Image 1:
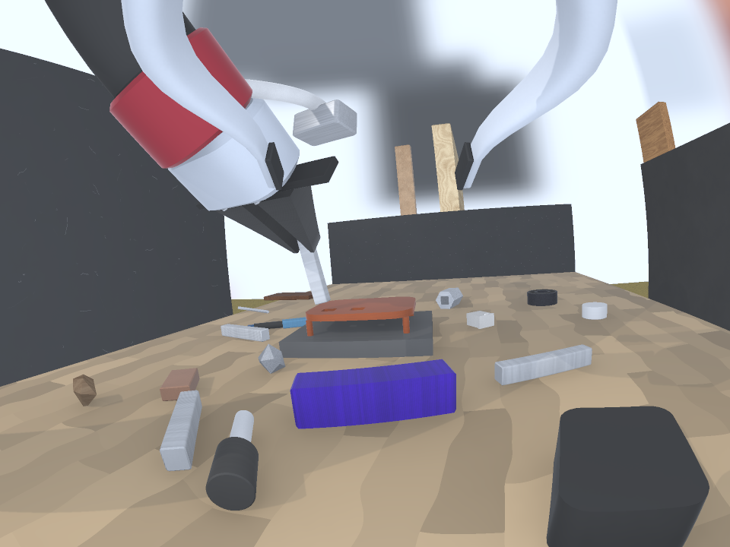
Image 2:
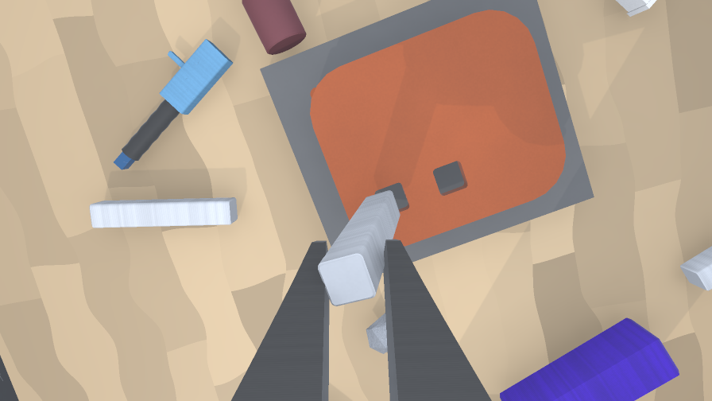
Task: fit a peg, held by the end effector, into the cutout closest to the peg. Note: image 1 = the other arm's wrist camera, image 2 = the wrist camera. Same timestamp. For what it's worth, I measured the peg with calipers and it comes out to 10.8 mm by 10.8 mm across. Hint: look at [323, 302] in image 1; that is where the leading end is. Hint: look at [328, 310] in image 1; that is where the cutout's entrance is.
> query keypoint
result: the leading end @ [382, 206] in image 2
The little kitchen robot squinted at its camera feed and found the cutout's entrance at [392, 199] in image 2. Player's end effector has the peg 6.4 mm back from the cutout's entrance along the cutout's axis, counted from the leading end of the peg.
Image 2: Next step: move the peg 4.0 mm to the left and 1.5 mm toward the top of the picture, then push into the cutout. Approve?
Not yet. That move goes the wrong way. Tilt the peg's back end 10° to the right and 4° toward the top of the picture, pivoting on its leading end. Move the peg 4.0 mm to the right and 1.5 mm toward the top of the picture. Then guide it straight in.

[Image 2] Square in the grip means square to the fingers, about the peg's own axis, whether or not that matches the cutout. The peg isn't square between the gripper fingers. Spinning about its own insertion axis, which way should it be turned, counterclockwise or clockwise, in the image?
clockwise

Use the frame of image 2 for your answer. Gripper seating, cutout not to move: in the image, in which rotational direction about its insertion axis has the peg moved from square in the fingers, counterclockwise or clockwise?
Counterclockwise
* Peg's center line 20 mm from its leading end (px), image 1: [316, 278]
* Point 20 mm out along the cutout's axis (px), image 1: [326, 285]
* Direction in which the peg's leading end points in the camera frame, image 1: [0.27, 0.96, 0.04]
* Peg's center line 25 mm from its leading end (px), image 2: [372, 228]
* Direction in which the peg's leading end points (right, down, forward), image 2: [0.19, -0.23, 0.95]
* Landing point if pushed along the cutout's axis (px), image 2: [381, 203]
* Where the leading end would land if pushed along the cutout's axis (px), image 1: [323, 310]

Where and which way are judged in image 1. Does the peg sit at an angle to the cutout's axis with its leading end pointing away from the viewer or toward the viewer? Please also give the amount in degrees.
3° toward

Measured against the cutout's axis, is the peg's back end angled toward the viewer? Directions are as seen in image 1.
No
